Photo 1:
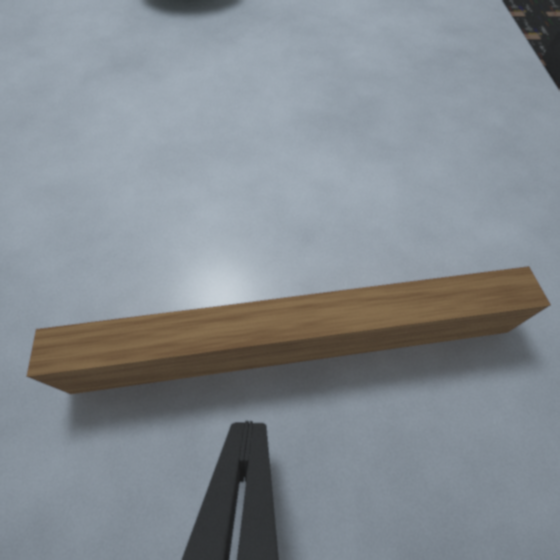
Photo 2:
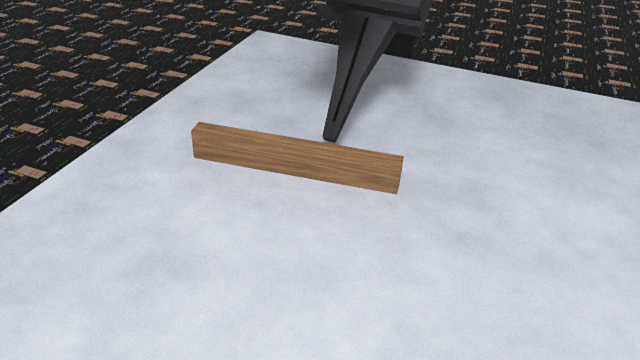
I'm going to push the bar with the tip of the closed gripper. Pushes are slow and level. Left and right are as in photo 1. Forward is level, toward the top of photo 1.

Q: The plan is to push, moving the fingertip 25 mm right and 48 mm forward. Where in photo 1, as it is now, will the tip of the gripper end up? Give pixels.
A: (316, 302)

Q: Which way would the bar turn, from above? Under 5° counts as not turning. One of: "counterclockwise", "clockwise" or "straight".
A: straight
